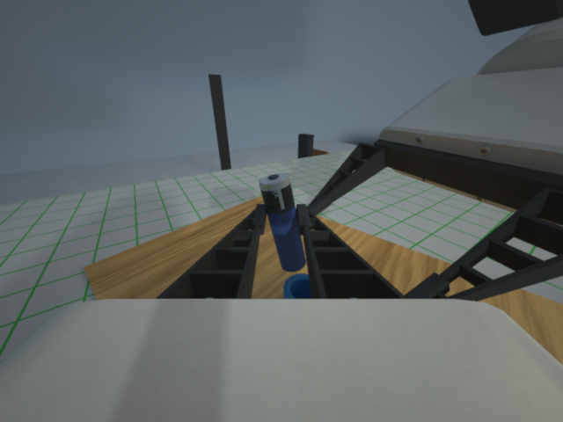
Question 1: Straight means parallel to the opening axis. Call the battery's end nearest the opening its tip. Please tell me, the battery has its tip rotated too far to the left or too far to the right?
Too far to the right.

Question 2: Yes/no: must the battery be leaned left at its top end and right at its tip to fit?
no

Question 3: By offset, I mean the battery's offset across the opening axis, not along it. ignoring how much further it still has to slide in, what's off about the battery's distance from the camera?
it's too far

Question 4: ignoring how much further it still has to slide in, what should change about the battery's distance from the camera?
make it closer

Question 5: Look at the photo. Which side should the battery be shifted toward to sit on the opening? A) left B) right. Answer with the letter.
B

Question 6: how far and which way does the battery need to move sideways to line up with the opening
7.8 mm right

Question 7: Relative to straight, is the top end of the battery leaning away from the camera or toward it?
It leans 2 degrees toward the camera.

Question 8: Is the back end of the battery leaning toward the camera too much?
Yes

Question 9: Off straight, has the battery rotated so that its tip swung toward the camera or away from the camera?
Away from the camera
